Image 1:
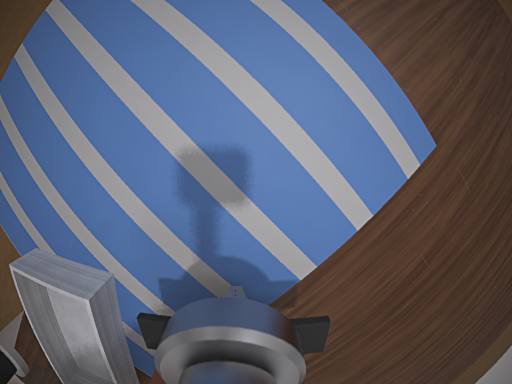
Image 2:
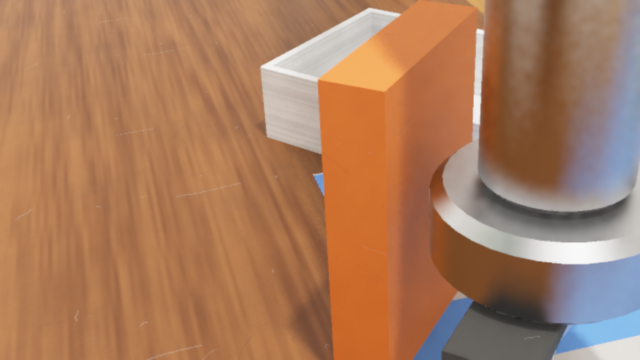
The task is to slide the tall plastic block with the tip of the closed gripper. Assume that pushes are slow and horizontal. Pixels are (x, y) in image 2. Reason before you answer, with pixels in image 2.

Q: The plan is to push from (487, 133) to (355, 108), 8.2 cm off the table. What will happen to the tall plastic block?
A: Center of mass: (404, 195)
The push is 8.2 cm up, and the edge of the base is 1.0 cm past the center of mass.
Tipping takes table friction over about 0.1, and most tables have more.
Answer: It starts to tip over.
